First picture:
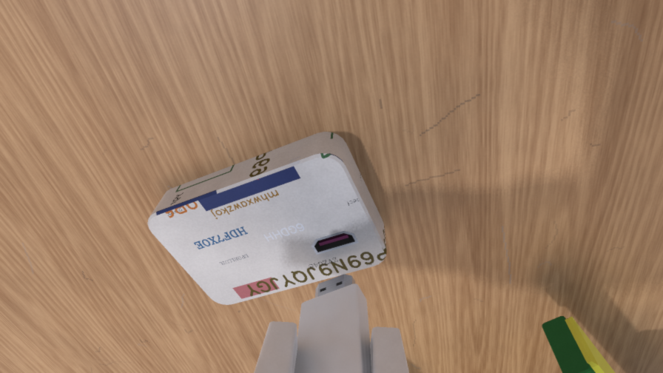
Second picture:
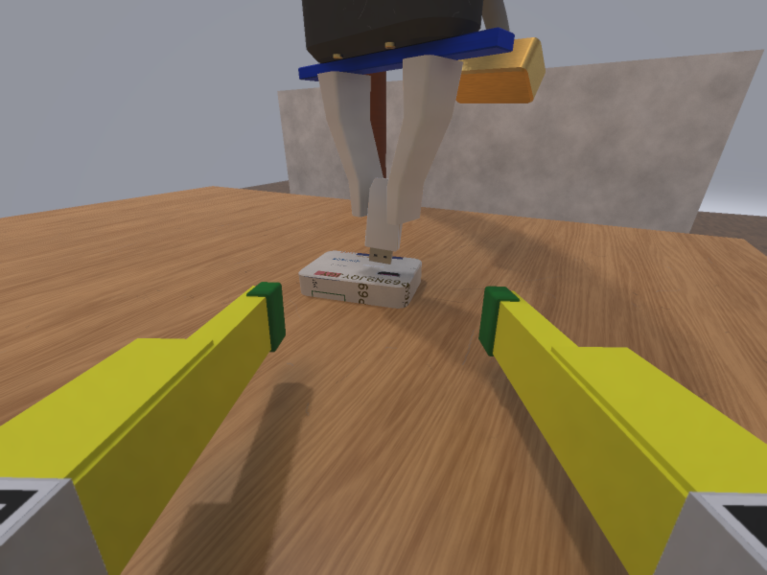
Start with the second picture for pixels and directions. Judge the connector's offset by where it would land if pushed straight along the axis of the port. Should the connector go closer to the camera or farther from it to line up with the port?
Farther

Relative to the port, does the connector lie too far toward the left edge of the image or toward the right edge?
It lies too far toward the left edge.

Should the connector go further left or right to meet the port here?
right

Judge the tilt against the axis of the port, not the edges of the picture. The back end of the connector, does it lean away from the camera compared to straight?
Yes

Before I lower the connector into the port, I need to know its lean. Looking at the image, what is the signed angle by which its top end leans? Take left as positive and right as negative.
-6°

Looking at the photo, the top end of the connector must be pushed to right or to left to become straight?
left
